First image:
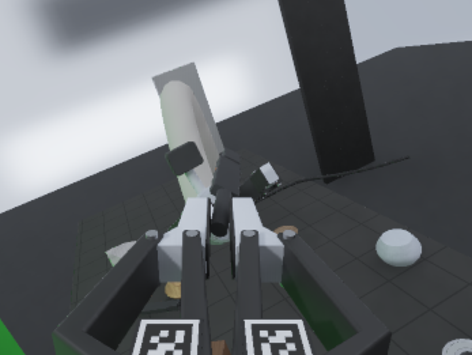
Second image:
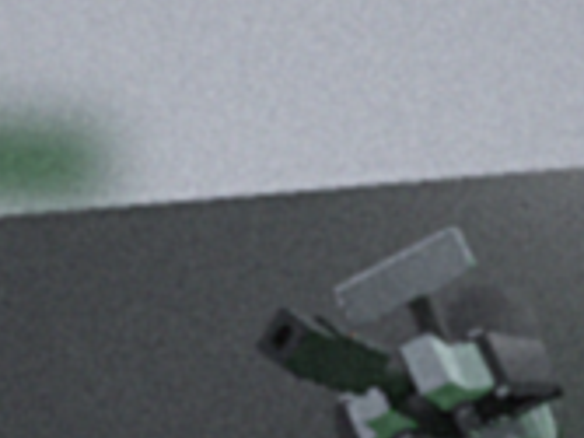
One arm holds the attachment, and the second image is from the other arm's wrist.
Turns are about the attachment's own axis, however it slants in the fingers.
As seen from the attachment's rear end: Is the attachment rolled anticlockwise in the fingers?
no

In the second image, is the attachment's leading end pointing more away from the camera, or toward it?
toward
